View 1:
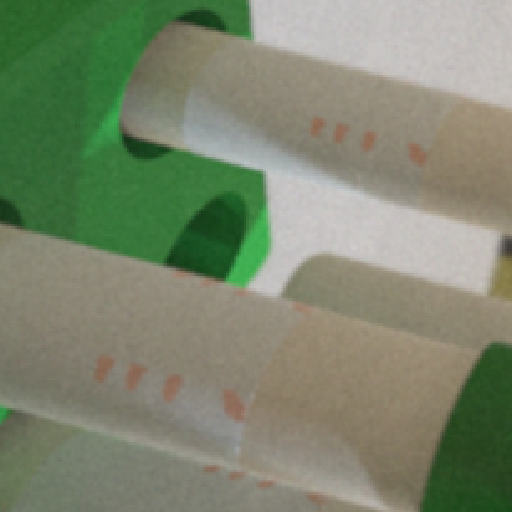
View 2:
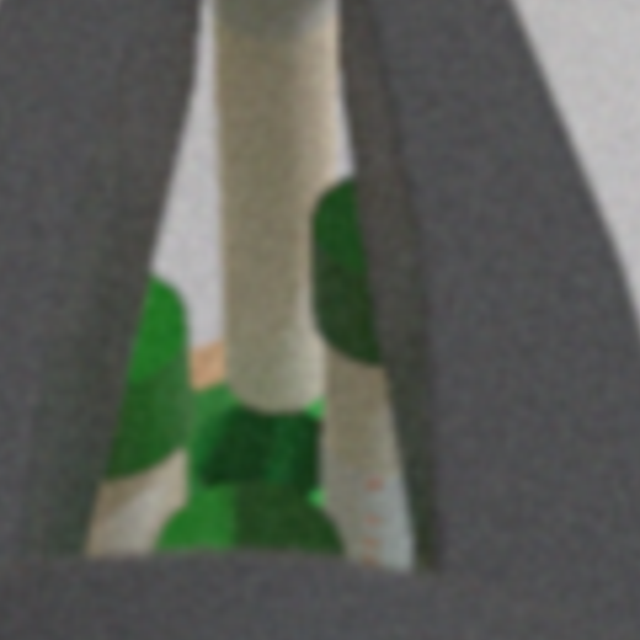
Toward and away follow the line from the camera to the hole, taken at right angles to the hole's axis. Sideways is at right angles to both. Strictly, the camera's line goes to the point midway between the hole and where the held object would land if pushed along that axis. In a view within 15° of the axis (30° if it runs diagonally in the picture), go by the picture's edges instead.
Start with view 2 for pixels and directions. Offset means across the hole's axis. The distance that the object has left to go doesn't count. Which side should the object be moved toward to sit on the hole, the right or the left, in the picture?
left

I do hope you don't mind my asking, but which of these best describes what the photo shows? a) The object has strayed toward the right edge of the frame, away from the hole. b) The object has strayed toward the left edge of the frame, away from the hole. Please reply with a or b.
a
